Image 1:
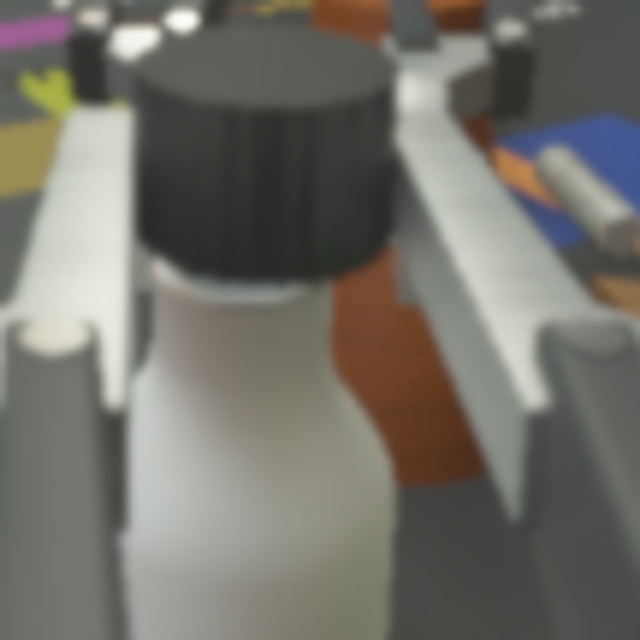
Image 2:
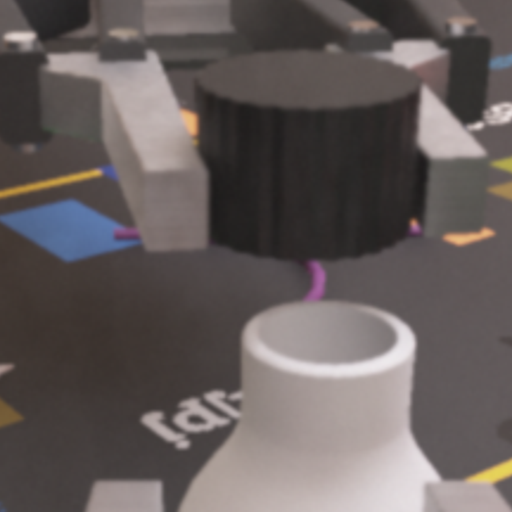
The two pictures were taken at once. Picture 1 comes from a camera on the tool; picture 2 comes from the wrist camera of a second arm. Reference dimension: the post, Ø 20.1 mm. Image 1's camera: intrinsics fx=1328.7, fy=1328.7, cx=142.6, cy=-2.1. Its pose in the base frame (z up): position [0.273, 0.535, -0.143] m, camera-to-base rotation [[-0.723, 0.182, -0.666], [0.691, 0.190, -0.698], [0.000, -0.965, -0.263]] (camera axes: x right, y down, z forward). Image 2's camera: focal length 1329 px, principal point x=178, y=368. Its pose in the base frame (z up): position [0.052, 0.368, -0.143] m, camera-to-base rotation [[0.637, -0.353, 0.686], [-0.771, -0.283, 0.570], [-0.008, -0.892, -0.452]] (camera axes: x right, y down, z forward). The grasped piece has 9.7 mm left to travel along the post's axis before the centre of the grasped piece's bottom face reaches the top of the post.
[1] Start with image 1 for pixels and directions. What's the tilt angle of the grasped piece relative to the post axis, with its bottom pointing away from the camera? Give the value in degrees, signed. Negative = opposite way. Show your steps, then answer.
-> If it were straight, the grasped piece would be seen about 65° from end-on
It's seen about 65° from end-on
Its back end leans 65 - 65 = 0°
Final answer: 0

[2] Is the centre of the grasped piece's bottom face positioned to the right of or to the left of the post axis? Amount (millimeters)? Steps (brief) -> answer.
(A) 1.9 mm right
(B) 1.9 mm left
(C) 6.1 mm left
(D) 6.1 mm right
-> Bottom at x=261, y=227, post at x=242, y=262
Gap along the axis ≈ 9.7 mm
Pushed straight on, it lands at x=259, y=313
Its miss has a component of 18.1 px to the right
Scale that way ≈ 9.29 px/mm
Offset = 18.1 / 9.29 = 1.9 mm
Final answer: A

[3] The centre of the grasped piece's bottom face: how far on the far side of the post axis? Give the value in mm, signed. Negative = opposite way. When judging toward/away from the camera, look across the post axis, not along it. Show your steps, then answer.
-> Image 1: bottom at x=261, y=227, post at x=242, y=262
Image 2: bottom at x=302, y=221, post at x=327, y=334
Let g be the gap along the axis, d the offset away from image 1's camera, and s the offset to the right in image 1
s ≈ 2.0 mm
In image 1 it looks 3.5 mm out along the axis: 0.9 g + 0.44 d = 3.5
In image 2 it looks 13.6 mm out along the axis: 0.9 g - 0.42 d - 0.06 s = 13.6
Solving: g = 9.7 mm, d = -11.9 mm
Final answer: -11.9

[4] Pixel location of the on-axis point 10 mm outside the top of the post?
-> x=244, y=179

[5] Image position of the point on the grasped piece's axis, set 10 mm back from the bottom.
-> x=263, y=135

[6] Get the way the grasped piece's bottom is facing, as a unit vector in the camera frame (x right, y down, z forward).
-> [0.00, 0.96, 0.26]

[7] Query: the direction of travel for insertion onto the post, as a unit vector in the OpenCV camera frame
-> [0.00, 0.96, 0.26]

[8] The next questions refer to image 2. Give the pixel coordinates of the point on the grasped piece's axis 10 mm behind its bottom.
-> x=305, y=141

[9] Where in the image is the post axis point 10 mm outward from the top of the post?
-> x=331, y=254

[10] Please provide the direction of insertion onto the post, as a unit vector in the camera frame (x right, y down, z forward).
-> [0.01, 0.89, 0.45]

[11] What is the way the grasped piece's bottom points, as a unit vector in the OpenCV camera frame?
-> [0.01, 0.89, 0.45]

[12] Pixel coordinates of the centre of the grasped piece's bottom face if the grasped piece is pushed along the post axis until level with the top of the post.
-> x=300, y=294
